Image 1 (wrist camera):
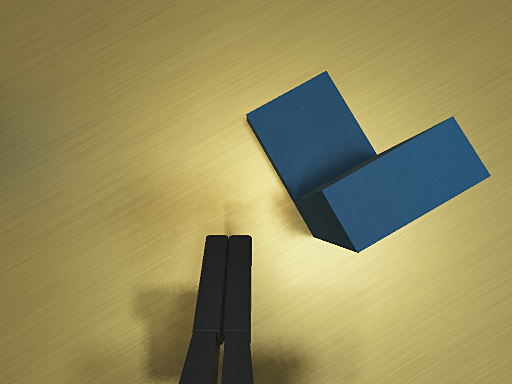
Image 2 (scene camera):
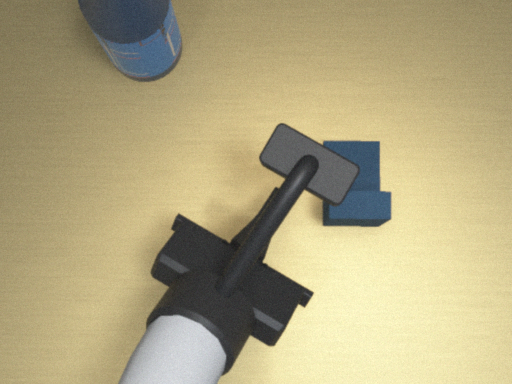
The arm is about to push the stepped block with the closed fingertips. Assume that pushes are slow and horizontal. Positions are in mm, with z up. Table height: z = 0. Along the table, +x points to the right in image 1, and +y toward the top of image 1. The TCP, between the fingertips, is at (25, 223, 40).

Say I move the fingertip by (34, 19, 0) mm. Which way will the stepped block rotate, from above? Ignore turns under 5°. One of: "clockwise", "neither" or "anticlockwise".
neither
